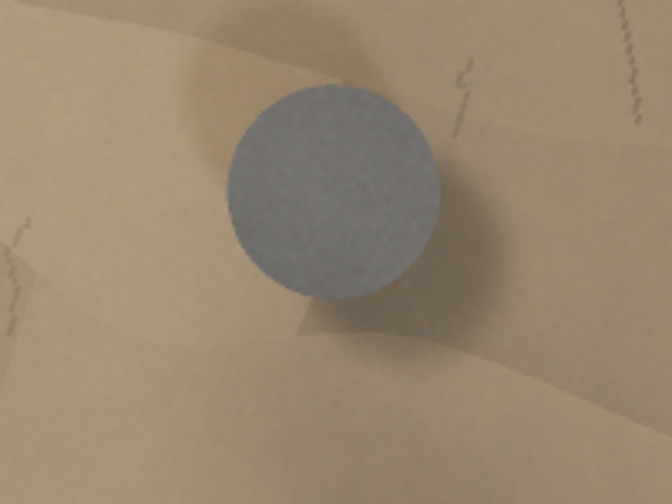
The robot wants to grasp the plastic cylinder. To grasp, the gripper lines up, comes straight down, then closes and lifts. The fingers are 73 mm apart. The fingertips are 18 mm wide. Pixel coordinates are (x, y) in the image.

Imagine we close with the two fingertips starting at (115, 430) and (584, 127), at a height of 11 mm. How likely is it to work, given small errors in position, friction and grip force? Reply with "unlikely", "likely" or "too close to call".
likely
